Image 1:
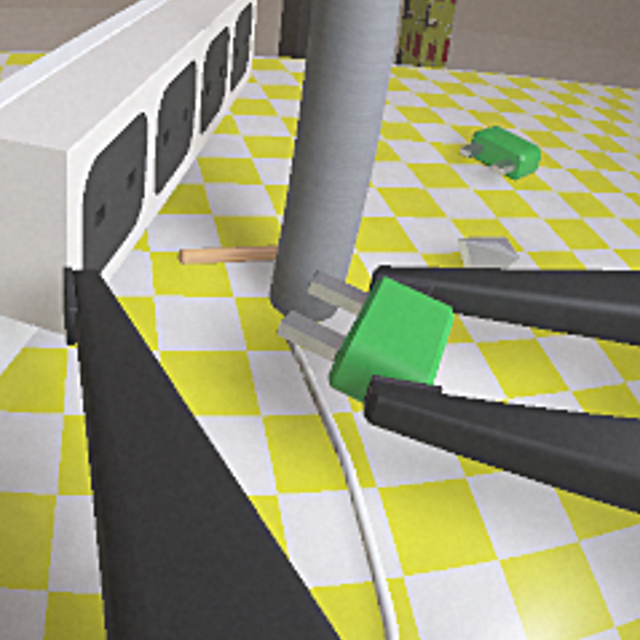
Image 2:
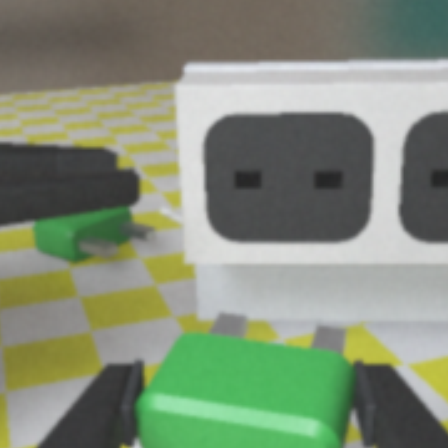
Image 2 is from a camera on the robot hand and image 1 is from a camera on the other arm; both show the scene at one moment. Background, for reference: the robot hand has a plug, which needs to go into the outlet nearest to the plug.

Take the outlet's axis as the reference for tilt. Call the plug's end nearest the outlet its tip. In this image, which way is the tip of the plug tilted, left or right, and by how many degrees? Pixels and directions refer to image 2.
Right, 11.7 degrees

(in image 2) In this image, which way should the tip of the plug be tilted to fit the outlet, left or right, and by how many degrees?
Left, 11.7 degrees

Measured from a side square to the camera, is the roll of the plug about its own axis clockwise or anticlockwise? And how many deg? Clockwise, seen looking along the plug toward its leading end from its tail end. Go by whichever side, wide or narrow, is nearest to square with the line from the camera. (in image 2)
Anticlockwise, 18.3°

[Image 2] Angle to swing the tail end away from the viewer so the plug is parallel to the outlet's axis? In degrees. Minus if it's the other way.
-5.8

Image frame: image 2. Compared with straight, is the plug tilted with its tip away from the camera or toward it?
It's tilted with its tip toward the camera.

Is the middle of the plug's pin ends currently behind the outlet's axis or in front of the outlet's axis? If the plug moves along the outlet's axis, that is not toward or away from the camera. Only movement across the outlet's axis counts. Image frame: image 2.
Behind
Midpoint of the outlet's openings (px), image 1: [117, 196]
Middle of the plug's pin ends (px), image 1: [298, 300]
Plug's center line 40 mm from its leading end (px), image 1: [434, 365]
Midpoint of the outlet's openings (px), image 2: [288, 180]
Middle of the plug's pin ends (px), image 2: [282, 326]
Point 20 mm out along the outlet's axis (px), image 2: [287, 203]
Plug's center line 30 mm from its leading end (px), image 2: [246, 413]
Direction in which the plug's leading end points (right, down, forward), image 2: [0.26, -0.48, 0.84]
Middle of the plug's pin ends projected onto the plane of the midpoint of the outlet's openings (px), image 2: [285, 241]
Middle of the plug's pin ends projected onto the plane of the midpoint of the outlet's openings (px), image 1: [114, 254]

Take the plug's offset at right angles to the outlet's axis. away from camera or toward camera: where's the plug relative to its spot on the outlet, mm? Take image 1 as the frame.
away from camera, 9.0 mm

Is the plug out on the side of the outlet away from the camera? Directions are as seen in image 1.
Yes
